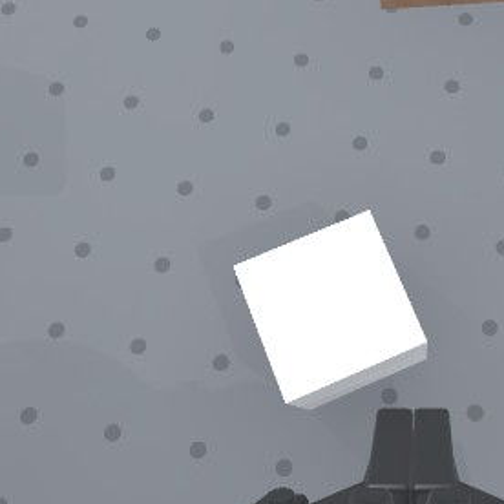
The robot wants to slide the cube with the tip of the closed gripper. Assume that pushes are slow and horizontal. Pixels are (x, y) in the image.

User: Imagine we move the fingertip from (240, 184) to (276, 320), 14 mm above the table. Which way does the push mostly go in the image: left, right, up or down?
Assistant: down

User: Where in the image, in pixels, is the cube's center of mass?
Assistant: (337, 316)

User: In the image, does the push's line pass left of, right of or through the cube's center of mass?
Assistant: Left of it

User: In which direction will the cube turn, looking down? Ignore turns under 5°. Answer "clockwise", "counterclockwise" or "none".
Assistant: counterclockwise
